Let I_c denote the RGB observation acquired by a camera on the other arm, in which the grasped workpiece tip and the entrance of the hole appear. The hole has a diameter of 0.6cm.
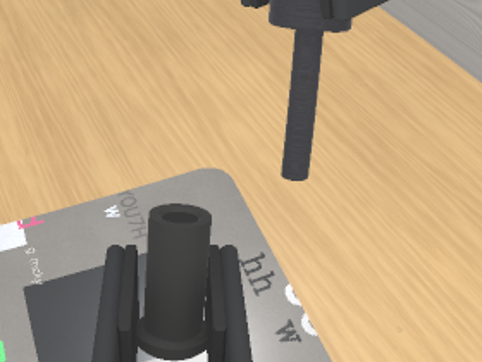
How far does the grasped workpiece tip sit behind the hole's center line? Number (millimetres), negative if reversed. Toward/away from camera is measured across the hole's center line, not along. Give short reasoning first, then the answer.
Leading end at (294, 177), hole at (180, 214)
Gap along the axis ≈ 0.8 mm
Pushed straight in, it lands at (294, 180)
Its miss has a component of 43.1 px away from the viewer
Scale that way ≈ 1.9 px/mm
Offset = 43.1 / 1.9 = 22.7 mm
Final answer: +22.7
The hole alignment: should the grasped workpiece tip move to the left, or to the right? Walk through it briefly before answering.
Leading end at (294, 177), hole at (180, 214)
Gap along the axis ≈ 0.8 mm
Pushed straight in, it lands at (294, 180)
Its miss has a component of 109.6 px to the right
Scale that way ≈ 5.61 px/mm
Offset = 109.6 / 5.61 = 19.5 mm
Final answer: Left
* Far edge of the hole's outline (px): (182, 208)
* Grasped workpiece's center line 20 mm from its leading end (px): (305, 75)
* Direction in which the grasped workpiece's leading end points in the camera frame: [-0.06, 0.99, 0.13]
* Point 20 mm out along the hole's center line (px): (187, 95)
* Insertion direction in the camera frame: [-0.06, 0.99, 0.13]
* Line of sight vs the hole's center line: 68 degrees
